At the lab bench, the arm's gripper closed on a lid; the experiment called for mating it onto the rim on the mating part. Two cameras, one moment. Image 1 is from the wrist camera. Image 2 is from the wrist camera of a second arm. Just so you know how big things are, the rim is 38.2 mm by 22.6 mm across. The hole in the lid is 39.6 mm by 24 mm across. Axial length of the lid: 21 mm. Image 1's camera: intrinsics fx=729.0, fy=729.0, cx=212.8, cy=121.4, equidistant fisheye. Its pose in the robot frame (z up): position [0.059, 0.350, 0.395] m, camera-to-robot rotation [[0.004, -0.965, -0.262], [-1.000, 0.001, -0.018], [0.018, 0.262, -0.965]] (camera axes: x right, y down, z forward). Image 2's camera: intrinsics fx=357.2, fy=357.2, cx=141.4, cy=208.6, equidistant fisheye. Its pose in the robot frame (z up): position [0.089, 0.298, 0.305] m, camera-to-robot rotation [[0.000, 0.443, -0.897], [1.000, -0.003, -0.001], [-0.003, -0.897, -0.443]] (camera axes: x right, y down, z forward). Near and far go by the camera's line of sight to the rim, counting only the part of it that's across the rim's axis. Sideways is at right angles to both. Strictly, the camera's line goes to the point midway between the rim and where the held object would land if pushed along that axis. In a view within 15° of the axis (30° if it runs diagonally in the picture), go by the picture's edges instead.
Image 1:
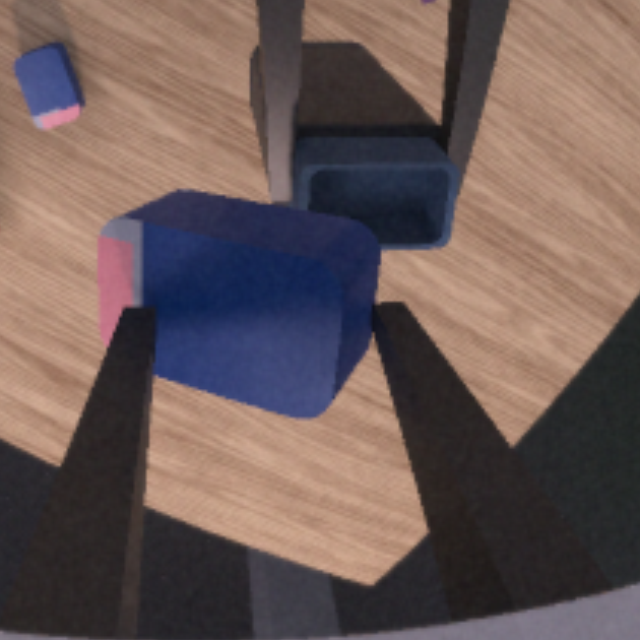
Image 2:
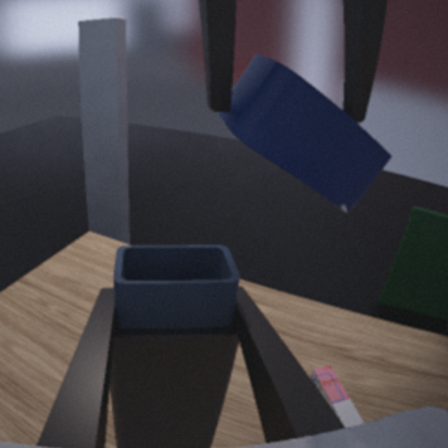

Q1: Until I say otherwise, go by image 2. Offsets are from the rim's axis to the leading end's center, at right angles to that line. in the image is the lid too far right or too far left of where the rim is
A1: too far right
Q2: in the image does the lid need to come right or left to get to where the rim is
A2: left
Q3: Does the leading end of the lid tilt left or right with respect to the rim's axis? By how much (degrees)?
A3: left, 30°
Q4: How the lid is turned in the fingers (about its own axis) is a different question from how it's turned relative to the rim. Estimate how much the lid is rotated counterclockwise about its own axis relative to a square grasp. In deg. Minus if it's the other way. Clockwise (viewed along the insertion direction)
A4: -2
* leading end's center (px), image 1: x=261, y=275
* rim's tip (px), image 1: x=378, y=208
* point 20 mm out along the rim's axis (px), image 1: x=399, y=248
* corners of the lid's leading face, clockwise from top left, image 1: x=161, y=183, x=385, y=223, x=367, y=369, x=159, y=315
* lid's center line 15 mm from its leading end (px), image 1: x=224, y=305
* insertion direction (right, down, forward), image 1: [-0.01, -0.31, 0.95]
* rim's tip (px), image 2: x=175, y=262
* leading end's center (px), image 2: x=285, y=161
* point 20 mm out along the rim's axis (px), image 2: x=178, y=204
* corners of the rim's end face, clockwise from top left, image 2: x=117, y=245, x=226, y=244, x=242, y=281, x=112, y=283
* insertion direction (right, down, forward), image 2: [0.00, 0.92, 0.40]
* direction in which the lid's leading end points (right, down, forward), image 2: [-0.48, 0.75, 0.45]
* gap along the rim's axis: 34.4 mm
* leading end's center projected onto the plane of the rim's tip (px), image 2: x=268, y=265
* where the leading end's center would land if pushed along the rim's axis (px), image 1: x=250, y=199
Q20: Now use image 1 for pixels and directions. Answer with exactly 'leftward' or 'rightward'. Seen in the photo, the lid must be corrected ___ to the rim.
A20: rightward
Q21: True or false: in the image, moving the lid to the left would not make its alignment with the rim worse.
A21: False
